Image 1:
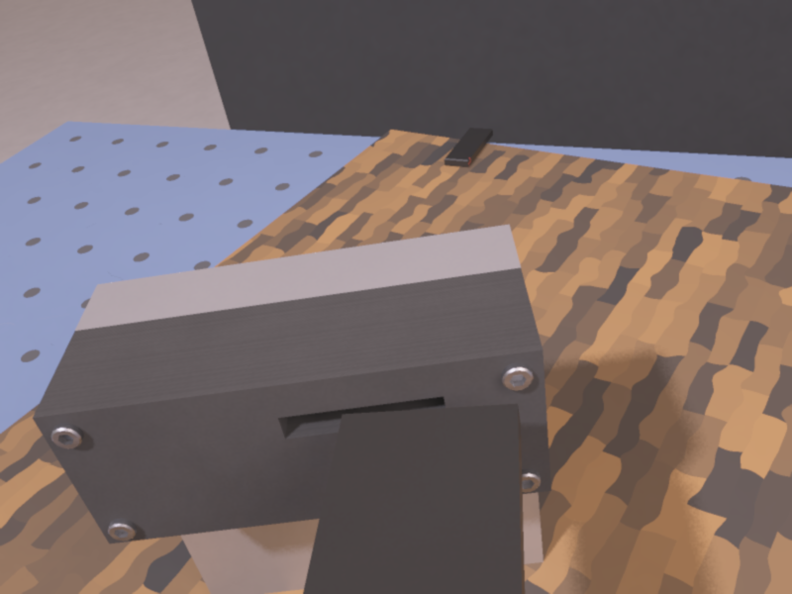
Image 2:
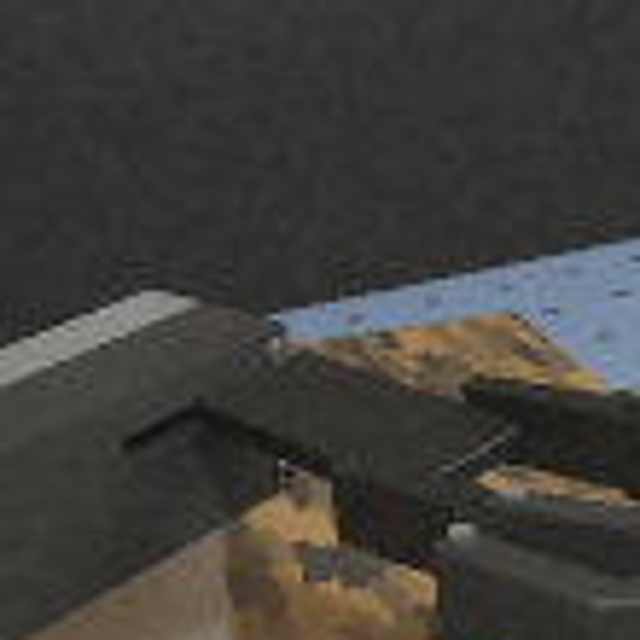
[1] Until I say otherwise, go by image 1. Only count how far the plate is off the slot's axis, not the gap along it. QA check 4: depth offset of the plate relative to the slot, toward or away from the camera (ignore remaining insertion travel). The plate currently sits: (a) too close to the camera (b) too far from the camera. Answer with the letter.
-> a
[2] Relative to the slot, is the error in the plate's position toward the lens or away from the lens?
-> Toward the lens
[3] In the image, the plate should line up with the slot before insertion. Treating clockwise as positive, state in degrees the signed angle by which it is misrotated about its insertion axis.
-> -2°
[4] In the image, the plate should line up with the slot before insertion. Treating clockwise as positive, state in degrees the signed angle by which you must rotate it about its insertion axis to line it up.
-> +2°
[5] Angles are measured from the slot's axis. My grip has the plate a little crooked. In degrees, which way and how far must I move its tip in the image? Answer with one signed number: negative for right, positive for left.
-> 7°
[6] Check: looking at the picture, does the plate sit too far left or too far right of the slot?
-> Too far right
